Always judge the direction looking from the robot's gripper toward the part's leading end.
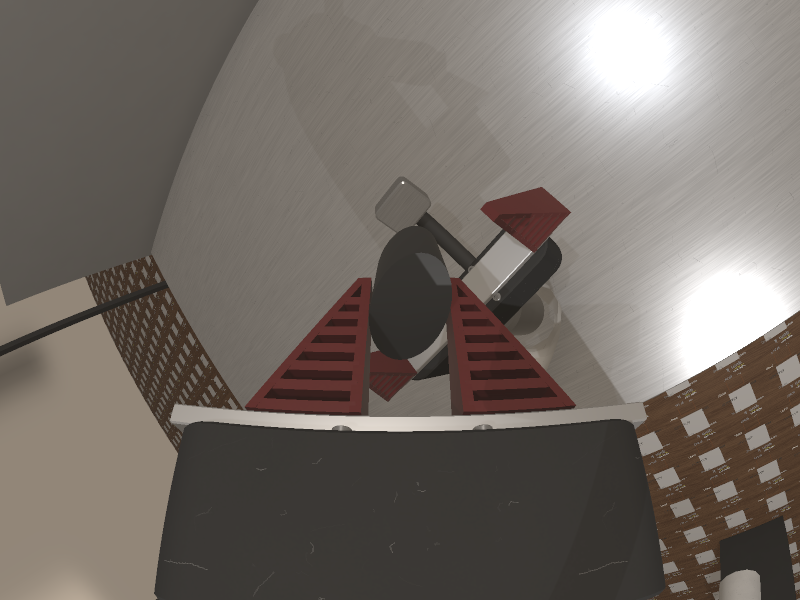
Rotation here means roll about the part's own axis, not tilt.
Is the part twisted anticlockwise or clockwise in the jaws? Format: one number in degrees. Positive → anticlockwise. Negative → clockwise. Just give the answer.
-16.7
